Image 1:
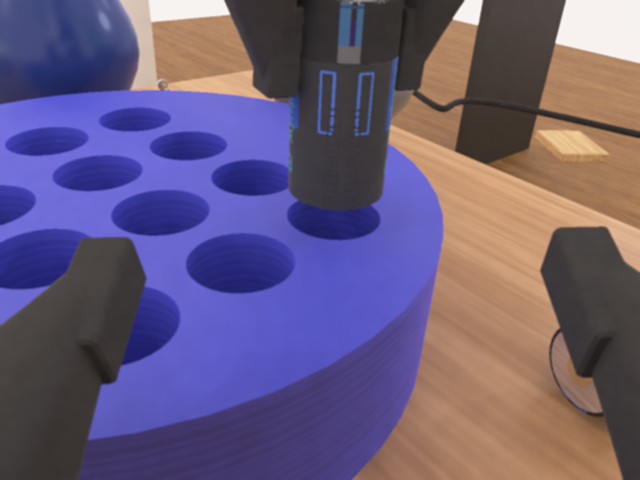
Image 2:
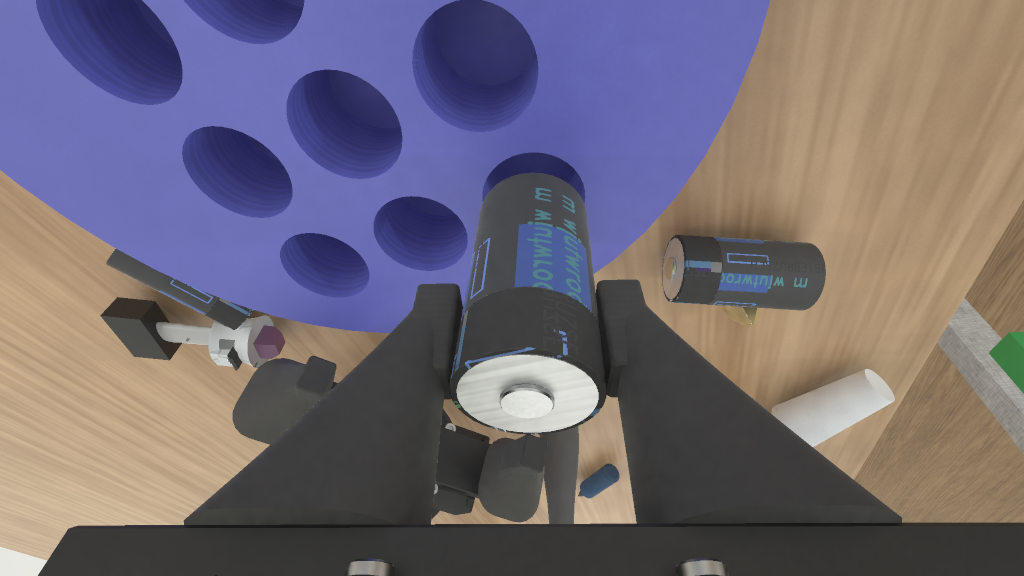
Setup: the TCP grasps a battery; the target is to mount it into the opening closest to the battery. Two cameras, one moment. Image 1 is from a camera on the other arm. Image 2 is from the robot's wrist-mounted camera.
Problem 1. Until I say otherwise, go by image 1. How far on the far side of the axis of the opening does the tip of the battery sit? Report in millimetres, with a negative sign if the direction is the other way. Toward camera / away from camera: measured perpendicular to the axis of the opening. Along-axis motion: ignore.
0

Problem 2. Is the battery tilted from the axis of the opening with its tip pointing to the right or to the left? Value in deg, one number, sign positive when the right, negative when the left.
0
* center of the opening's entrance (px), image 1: x=333, y=215
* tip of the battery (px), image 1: x=335, y=188
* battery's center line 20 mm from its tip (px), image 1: x=340, y=118
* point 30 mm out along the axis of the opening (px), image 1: x=340, y=112
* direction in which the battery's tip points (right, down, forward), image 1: [-0.04, 0.86, 0.52]
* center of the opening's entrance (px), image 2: x=533, y=199
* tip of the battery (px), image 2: x=532, y=219
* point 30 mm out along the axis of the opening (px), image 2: x=531, y=280
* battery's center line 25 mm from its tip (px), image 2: x=530, y=291
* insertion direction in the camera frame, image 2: [0.05, -0.71, 0.71]
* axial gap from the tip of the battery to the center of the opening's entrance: 8 mm
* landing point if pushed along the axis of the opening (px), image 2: x=533, y=199
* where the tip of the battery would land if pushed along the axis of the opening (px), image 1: x=333, y=215
